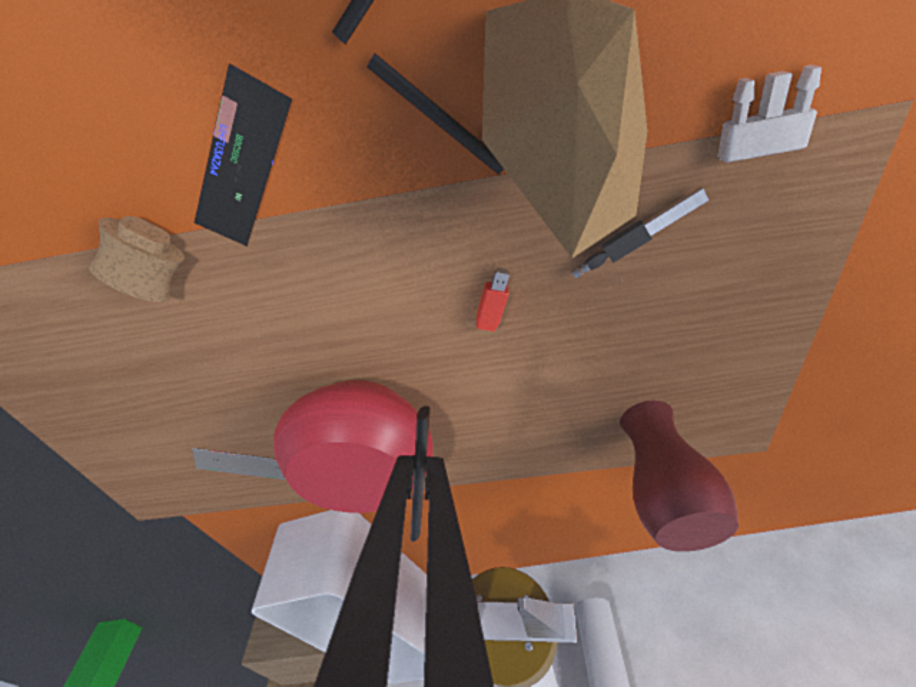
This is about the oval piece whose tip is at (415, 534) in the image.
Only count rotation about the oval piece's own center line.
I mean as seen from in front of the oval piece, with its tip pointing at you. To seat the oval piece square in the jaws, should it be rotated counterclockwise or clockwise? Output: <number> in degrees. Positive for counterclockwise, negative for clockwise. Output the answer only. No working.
-20
